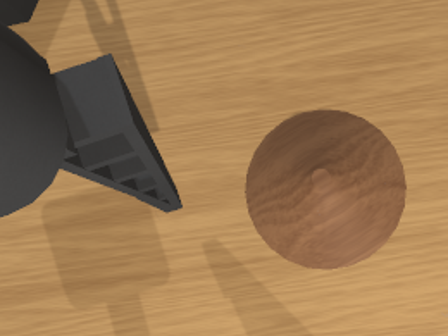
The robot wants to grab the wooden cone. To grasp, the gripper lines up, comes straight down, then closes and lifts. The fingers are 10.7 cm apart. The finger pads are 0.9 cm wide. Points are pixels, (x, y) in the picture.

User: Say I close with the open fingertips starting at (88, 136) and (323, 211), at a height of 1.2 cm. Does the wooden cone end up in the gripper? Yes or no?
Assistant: No
